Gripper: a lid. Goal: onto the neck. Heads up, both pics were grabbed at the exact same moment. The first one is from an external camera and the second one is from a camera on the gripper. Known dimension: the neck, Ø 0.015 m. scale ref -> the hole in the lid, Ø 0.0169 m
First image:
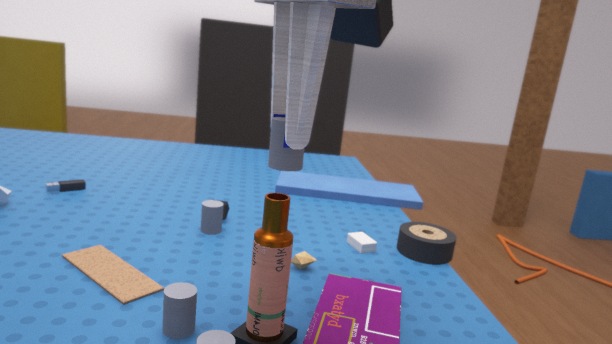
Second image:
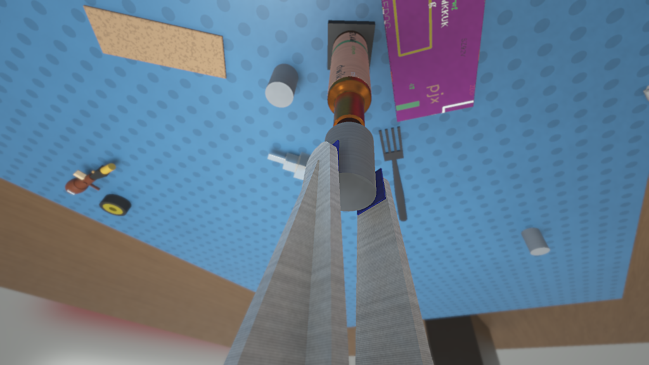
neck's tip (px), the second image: (348, 128)
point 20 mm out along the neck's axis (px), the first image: (281, 163)
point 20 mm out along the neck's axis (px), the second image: (348, 158)
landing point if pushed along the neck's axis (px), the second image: (349, 118)
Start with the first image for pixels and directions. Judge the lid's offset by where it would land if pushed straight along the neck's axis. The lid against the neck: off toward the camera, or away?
away
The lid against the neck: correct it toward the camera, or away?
toward the camera
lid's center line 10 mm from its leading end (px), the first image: (286, 150)
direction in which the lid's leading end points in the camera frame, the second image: [0.10, -0.73, 0.68]
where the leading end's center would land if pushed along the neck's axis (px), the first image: (282, 194)
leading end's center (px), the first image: (285, 167)
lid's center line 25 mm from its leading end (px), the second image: (346, 187)
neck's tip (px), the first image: (277, 196)
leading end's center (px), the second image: (349, 142)
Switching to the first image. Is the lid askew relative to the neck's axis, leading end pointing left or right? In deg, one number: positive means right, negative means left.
1
